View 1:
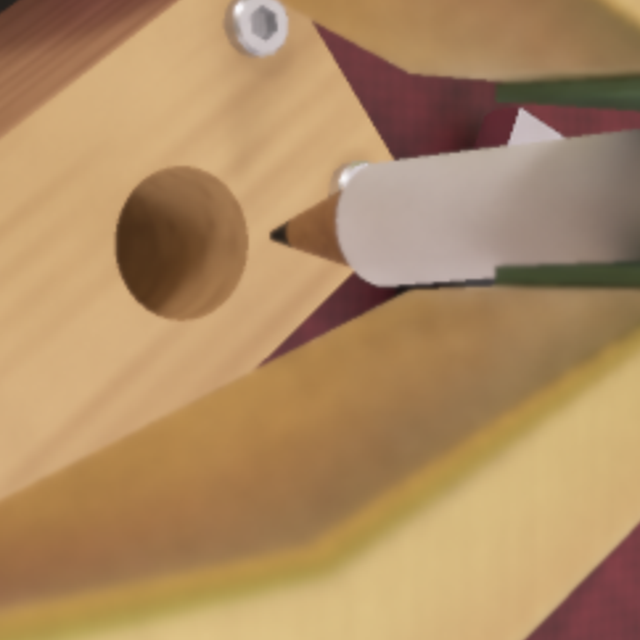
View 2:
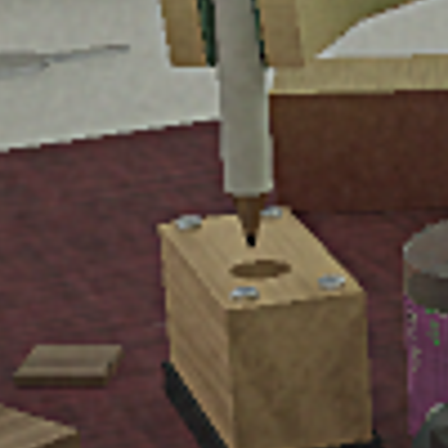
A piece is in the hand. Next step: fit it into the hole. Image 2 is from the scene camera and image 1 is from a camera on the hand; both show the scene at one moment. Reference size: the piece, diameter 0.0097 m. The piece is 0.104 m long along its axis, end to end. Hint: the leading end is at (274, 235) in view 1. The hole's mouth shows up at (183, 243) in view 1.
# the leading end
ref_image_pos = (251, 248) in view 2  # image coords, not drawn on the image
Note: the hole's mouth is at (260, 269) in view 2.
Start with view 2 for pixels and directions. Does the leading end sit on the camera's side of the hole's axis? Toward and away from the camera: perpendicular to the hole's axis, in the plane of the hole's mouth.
yes
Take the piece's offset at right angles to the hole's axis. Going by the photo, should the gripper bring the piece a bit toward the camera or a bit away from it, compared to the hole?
A bit away from the camera, 4.1 mm.
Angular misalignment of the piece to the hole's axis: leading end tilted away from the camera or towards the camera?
away
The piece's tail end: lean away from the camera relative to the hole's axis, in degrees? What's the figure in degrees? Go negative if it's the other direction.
-2.9
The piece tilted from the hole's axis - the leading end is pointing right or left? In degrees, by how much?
left, 1.1°
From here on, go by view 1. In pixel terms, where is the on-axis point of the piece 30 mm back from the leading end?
(543, 207)
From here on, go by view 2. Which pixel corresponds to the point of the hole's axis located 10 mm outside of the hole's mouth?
(256, 223)
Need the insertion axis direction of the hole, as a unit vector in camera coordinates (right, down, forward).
[0.02, 0.92, 0.39]
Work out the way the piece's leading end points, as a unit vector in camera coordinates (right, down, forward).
[-0.01, 0.90, 0.43]
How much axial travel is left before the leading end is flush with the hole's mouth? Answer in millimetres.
6.1 mm
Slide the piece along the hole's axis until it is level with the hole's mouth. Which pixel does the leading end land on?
(253, 276)
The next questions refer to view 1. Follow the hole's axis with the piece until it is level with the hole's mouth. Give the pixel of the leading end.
(228, 237)
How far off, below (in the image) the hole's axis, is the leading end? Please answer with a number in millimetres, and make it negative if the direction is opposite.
-0.3
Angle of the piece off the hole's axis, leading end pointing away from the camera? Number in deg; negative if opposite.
-2.2
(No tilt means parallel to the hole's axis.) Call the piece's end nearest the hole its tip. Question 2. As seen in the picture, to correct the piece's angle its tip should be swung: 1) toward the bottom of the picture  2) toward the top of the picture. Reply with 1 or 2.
2
